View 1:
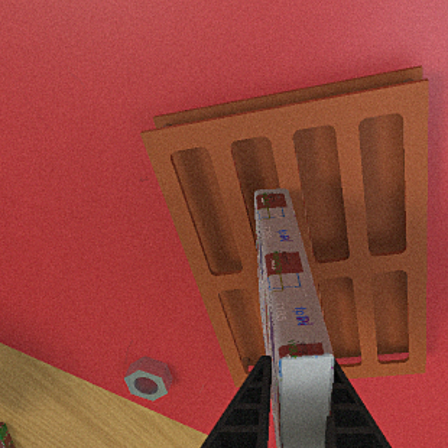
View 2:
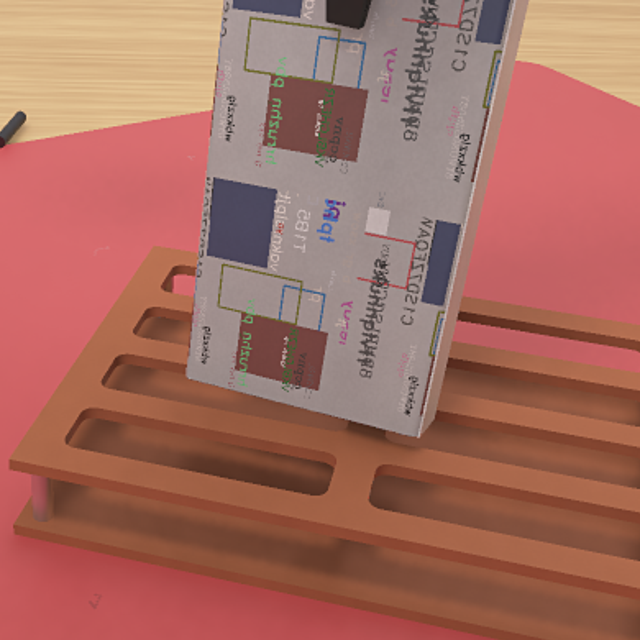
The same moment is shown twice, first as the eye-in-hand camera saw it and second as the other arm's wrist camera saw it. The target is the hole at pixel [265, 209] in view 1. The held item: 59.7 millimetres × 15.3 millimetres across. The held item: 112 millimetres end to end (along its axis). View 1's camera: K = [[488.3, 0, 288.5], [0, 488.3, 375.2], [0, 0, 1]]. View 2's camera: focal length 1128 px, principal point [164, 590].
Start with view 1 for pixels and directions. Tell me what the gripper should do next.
Swing the held item's back end 10° to the left and 5° further from the camera, pivoting on its tip. Twist it 11° anticlockwise, as seen from its back end. Move the held item 7.5 mm to the left and 18.3 mm nearer to the camera. Then slide it straight in.
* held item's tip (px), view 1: [273, 251]
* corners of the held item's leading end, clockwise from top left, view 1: [253, 189], [289, 188], [289, 303], [259, 304]
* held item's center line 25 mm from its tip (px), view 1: [278, 279]
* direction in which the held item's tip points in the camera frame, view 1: [-0.11, -0.67, 0.73]
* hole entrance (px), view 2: [227, 391]
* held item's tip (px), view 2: [307, 397]
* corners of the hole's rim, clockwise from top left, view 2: [119, 352], [356, 395], [345, 433], [97, 386]
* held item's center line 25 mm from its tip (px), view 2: [323, 295]
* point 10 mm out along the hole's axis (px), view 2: [230, 355]
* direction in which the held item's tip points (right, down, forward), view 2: [-0.08, 0.85, 0.52]
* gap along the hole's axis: 2.5 mm
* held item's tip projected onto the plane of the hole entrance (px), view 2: [305, 406]
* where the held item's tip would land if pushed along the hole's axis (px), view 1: [273, 248]
